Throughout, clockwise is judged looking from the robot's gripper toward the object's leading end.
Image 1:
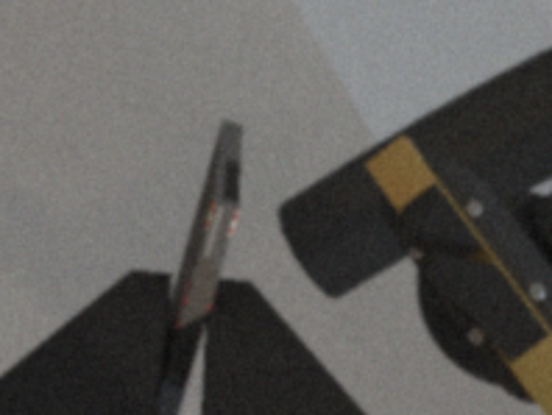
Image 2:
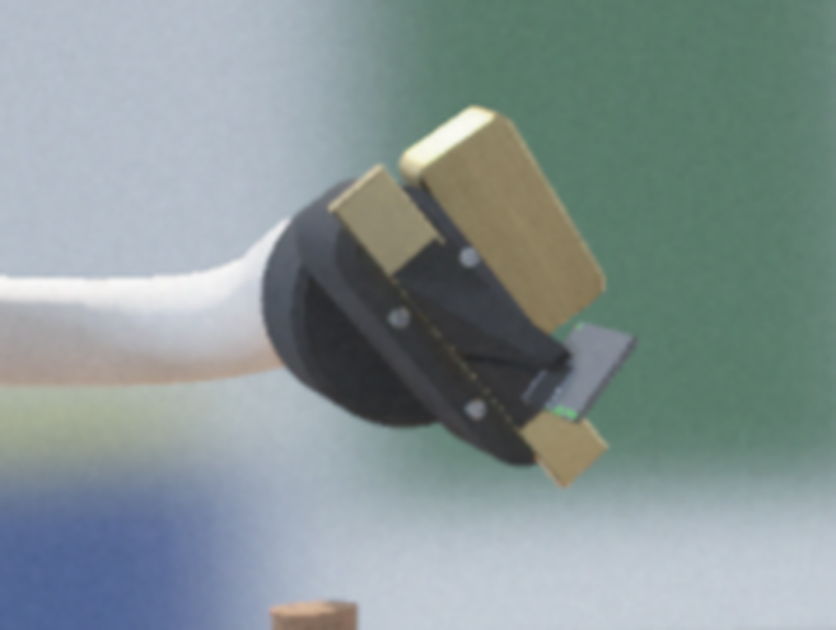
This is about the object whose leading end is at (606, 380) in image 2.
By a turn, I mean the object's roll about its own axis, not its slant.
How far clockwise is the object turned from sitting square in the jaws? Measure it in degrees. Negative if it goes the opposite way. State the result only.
11

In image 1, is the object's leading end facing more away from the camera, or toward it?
Away
